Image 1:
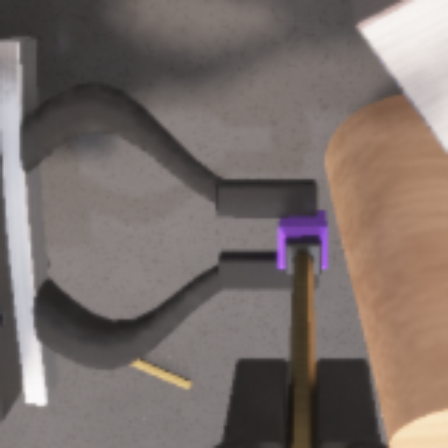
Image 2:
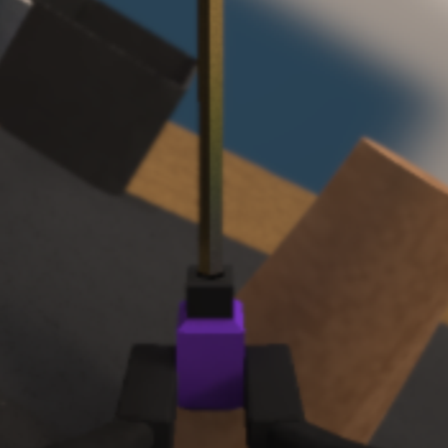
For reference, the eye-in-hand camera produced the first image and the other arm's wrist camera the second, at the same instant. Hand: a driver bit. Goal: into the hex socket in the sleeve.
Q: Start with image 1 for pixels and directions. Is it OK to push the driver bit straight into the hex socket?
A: Yes. It's lined up and straight, so push it straight in.
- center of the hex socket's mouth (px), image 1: (303, 260)
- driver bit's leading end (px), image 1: (303, 261)
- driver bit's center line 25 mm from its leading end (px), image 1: (302, 305)
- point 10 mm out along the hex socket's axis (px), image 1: (303, 276)
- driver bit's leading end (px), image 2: (210, 271)
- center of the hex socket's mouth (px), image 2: (210, 273)
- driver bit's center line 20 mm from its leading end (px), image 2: (210, 150)
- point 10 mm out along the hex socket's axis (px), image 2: (210, 215)
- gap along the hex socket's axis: 0.5 mm
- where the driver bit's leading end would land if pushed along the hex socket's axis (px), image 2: (210, 273)
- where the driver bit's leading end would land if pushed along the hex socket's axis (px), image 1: (303, 260)
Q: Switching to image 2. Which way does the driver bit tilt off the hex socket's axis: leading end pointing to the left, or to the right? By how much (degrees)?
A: 0°
